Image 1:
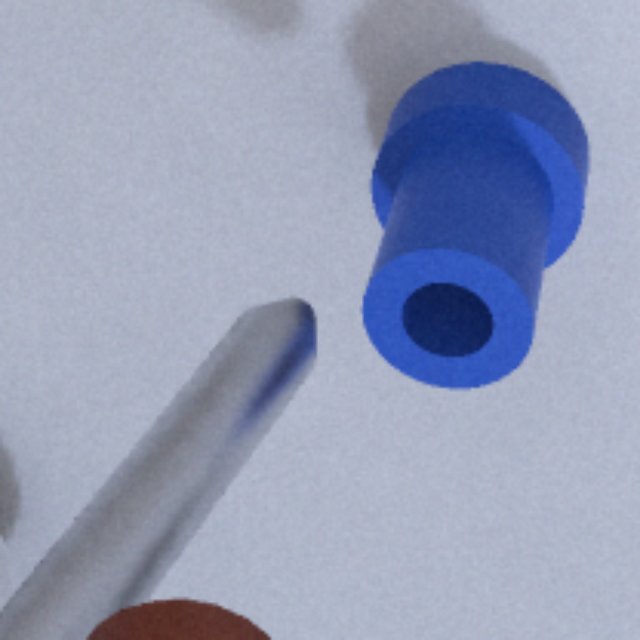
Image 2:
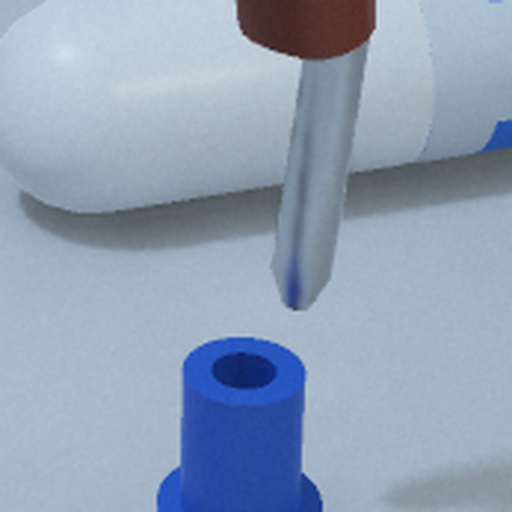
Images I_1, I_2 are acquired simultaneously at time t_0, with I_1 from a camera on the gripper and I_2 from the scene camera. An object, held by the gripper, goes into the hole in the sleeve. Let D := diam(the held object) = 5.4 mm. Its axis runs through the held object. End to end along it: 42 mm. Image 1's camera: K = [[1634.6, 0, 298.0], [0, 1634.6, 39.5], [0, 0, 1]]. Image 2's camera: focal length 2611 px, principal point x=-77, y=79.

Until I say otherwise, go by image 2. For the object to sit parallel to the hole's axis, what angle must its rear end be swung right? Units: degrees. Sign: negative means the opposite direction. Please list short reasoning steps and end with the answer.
Tip at x=296, y=305
20 mm back along its center line: x=329, y=91
If it were straight, that would be at x=305, y=106
The difference has a component of 24.5 px right
At about 11.82 px/mm, that's 24.5 / 11.82 = 2.1 mm
Its rear end leans asin(2.1 / 20) = 6° that way, so its tip points left
Answer: -6
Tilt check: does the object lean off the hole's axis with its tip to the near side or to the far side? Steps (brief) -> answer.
Tip at x=296, y=305
20 mm back along its center line: x=329, y=91
If it were straight, that would be at x=305, y=106
The difference has a component of 20.3 px to the far side
At about 5.46 px/mm, that's 20.3 / 5.46 = 3.7 mm
Its rear end leans asin(3.7 / 20) = 11° that way, so its tip points to the near side
Answer: Near side
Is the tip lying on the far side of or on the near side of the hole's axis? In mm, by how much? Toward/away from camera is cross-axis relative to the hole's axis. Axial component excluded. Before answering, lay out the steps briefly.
Image 2: tip at x=296, y=305, hole at x=244, y=370
Image 1: tip at x=298, y=314, hole at x=447, y=320
Let g be the gap along the axis, d the offset away from image 2's camera, and s the offset to the right in image 2
s ≈ 4.3 mm
In image 2 it looks 6.0 mm out along the axis: 0.83 g + 0.56 d - 0.01 s = 6.0
In image 1 it looks -8.9 mm across the axis (right is positive): -0.83 d - 0.55 s = -8.9
Solving: g = 2.0 mm, d = 7.9 mm
Answer: Far side, 7.9 mm
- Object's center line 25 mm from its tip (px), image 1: x=81, y=597
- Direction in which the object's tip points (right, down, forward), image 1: [0.42, -0.42, 0.80]
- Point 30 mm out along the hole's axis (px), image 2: x=254, y=62
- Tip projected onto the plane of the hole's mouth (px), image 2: x=295, y=324
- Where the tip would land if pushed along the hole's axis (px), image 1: x=305, y=294
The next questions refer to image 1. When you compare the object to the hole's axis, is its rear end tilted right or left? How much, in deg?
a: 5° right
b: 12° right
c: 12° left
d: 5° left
c
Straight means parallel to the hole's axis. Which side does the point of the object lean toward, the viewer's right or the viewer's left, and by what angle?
The viewer's right, 12°
